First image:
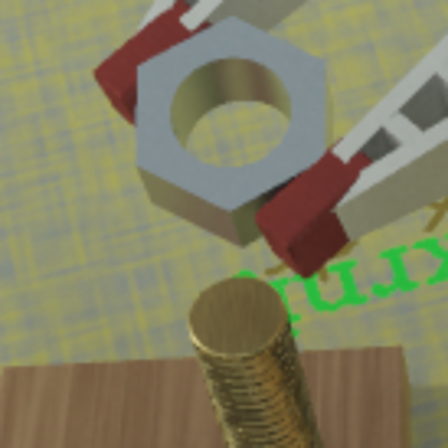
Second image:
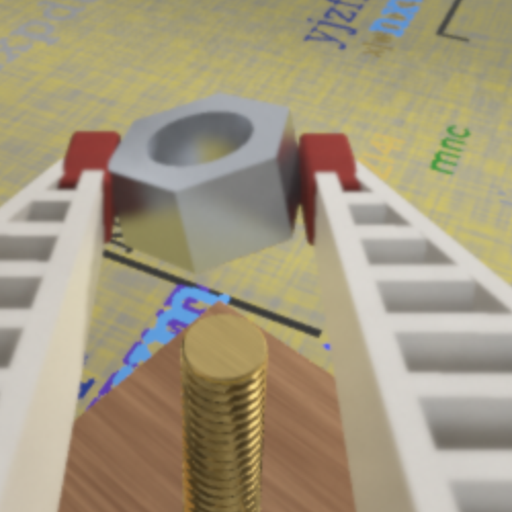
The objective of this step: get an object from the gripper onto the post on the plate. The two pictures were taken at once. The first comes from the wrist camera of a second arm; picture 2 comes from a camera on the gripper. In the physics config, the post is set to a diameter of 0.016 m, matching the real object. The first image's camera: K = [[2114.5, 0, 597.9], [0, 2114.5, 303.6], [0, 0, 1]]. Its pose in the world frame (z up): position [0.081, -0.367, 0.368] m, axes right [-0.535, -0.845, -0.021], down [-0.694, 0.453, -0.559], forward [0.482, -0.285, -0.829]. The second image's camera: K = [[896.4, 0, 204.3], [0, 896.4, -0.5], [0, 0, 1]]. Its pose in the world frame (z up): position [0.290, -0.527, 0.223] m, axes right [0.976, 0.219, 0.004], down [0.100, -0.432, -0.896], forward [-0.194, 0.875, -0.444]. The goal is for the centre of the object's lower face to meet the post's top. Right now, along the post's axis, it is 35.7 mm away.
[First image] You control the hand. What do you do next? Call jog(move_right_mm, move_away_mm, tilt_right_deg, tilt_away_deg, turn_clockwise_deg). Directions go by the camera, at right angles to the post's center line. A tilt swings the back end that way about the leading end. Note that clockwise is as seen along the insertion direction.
jog(-7.3, -1.8, 1, 14, 0)
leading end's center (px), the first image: [243, 152]
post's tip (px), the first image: [236, 315]
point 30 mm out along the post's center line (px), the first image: [202, 199]
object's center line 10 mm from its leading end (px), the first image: [234, 123]
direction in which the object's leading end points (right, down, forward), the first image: [-0.03, 0.35, 0.94]
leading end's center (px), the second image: [217, 214]
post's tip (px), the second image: [224, 345]
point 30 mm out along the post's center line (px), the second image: [226, 212]
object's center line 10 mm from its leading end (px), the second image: [204, 158]
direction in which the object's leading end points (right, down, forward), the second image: [0.20, 0.93, 0.31]
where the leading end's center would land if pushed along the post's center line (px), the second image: [215, 378]
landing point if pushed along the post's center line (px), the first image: [279, 293]
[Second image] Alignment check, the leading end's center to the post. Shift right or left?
right
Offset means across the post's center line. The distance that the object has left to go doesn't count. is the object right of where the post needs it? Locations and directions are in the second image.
no
